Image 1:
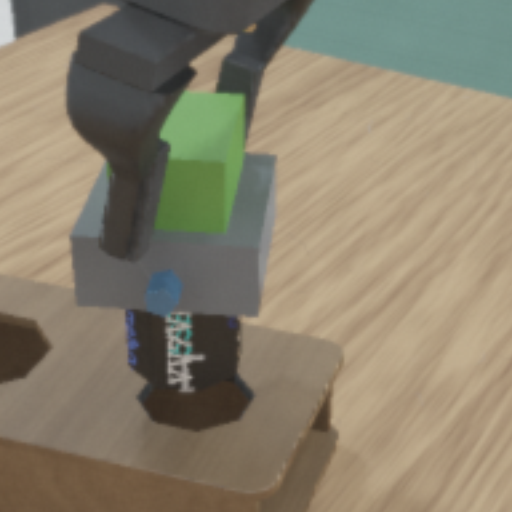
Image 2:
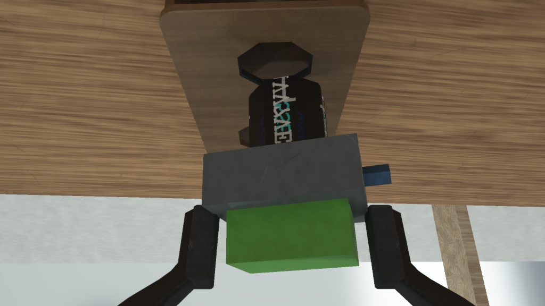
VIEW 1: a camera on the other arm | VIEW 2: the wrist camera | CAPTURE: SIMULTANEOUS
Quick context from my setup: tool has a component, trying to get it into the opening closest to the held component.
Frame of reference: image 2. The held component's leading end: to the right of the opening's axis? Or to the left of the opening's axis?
right
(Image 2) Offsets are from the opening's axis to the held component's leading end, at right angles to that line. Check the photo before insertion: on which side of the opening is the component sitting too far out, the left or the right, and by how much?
The right, 3.7 mm
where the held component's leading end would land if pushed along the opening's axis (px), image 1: (187, 403)
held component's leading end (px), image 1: (186, 361)
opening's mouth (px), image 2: (275, 65)
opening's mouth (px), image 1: (196, 396)
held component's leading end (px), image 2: (286, 95)
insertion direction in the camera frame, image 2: [-0.03, -0.91, 0.41]
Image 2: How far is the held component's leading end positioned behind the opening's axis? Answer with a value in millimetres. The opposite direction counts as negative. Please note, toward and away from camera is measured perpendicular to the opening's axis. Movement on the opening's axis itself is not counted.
0.9
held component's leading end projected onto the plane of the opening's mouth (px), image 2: (285, 66)
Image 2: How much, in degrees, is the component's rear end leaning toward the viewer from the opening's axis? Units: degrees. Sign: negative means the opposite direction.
0
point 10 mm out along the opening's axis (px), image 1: (195, 362)
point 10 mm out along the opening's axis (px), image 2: (276, 88)
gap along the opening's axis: 12.6 mm
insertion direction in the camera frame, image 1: [-0.06, 0.80, 0.59]
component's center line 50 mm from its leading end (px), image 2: (294, 234)
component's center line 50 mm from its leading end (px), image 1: (180, 164)
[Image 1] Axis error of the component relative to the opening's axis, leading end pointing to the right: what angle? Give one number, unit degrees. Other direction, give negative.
0
